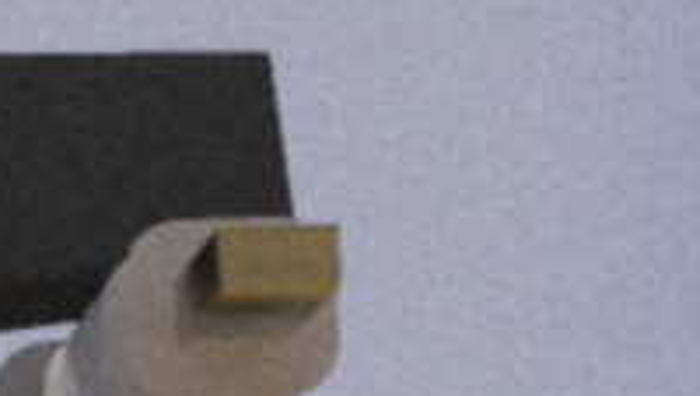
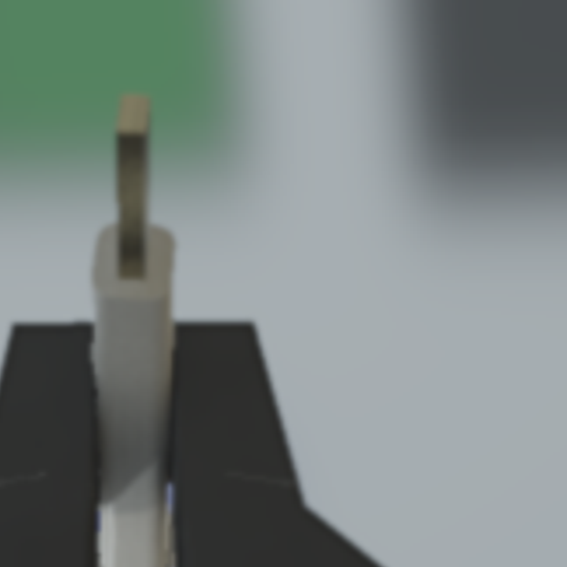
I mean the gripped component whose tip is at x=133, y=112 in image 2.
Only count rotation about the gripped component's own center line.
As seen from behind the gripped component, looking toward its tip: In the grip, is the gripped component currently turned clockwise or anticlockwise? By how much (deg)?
anticlockwise, 6°

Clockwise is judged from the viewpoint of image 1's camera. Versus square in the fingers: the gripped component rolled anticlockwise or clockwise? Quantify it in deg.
clockwise, 6°

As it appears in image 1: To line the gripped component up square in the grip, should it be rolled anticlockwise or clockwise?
anticlockwise

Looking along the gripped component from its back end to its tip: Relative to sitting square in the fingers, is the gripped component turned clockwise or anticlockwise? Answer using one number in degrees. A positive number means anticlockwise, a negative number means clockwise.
6
